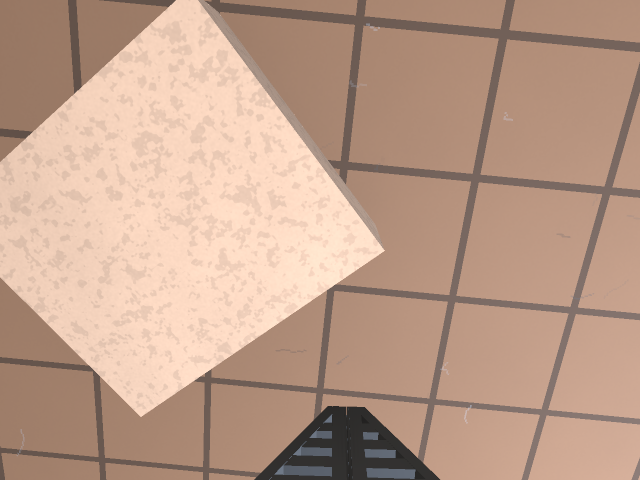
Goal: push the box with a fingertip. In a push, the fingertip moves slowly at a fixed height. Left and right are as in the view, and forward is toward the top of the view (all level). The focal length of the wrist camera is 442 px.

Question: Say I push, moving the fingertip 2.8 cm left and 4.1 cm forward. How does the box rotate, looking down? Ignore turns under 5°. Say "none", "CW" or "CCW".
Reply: none

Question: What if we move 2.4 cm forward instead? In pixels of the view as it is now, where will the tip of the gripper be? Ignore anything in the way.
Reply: (347, 344)

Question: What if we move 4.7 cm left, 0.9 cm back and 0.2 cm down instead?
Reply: (190, 434)
